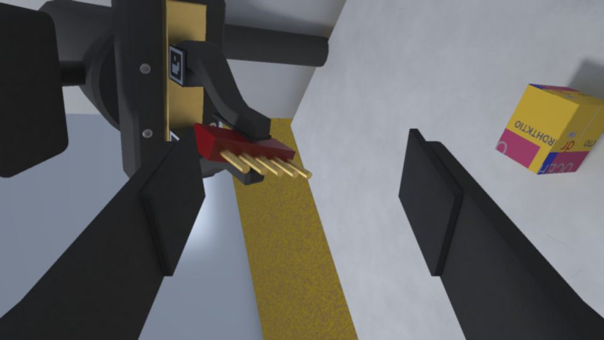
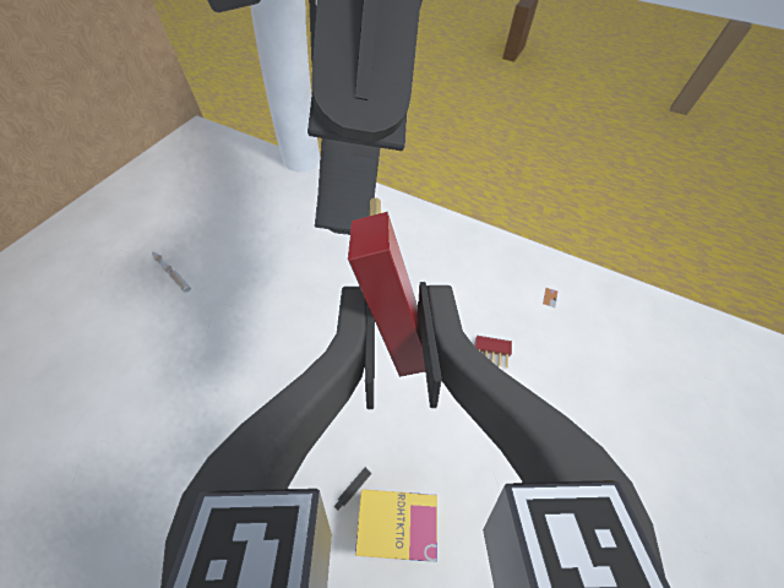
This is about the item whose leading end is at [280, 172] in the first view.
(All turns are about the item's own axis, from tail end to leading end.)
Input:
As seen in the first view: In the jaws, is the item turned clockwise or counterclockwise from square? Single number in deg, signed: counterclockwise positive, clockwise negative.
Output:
-16

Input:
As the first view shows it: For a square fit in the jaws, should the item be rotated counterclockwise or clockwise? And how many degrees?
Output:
16 degrees counterclockwise

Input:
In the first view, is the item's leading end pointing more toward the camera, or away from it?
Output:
Toward
